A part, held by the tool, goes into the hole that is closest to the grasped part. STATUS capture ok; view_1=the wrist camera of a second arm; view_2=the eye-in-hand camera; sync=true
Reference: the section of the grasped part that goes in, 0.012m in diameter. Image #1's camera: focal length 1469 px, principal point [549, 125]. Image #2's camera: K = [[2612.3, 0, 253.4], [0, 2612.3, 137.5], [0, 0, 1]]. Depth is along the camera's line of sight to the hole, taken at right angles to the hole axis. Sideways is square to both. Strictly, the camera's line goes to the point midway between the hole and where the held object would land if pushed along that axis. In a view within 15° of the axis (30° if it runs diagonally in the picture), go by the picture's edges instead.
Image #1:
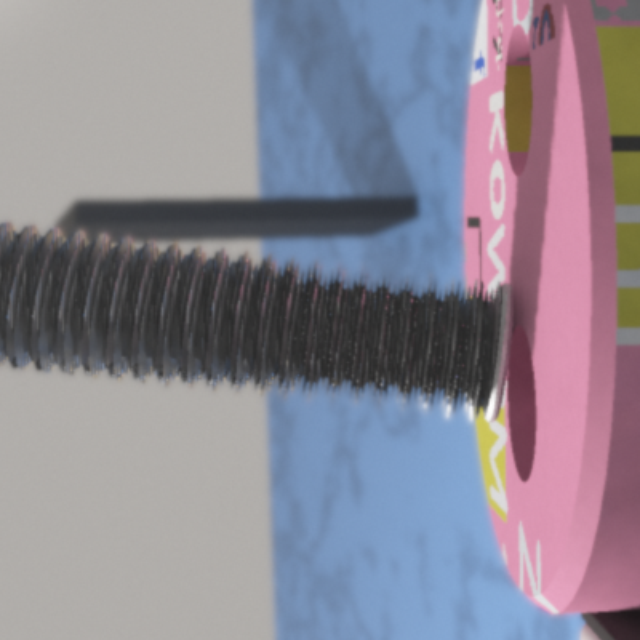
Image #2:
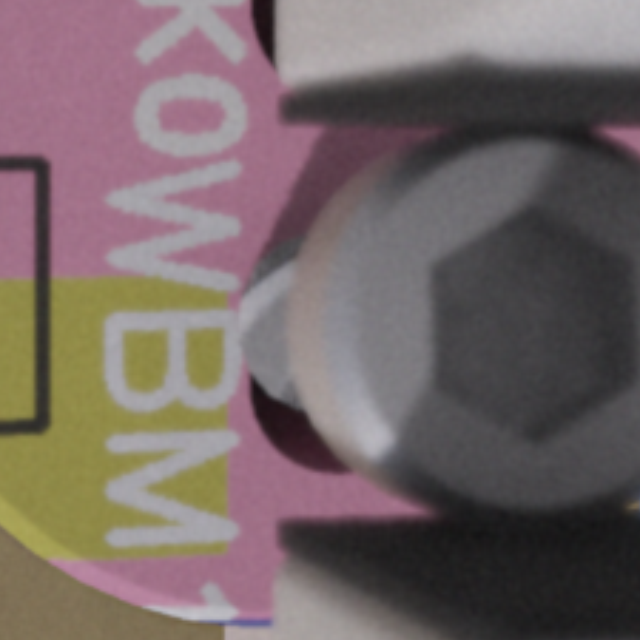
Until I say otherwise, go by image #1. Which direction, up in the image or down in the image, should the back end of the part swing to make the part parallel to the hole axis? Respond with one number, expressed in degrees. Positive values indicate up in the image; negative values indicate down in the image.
-9

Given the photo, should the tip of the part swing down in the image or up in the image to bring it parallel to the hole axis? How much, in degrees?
9° up

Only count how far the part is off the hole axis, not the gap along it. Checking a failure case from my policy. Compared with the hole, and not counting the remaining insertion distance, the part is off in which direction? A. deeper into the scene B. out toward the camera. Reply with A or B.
A

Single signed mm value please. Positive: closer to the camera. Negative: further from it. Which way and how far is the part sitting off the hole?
-1

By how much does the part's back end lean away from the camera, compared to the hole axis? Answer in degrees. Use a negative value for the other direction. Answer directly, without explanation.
5
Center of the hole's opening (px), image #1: [521, 403]
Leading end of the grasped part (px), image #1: [504, 352]
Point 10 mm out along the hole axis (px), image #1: [399, 408]
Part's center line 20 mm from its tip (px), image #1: [262, 324]
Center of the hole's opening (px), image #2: [341, 379]
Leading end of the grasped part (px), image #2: [323, 322]
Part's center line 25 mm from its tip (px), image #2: [396, 323]
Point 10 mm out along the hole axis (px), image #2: [385, 405]
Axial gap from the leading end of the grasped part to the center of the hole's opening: 1 mm
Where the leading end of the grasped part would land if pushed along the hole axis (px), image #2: [319, 320]
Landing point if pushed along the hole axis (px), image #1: [517, 352]

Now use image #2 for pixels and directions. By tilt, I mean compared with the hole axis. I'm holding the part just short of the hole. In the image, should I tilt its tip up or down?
Up

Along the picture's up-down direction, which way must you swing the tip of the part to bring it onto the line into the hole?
Upward
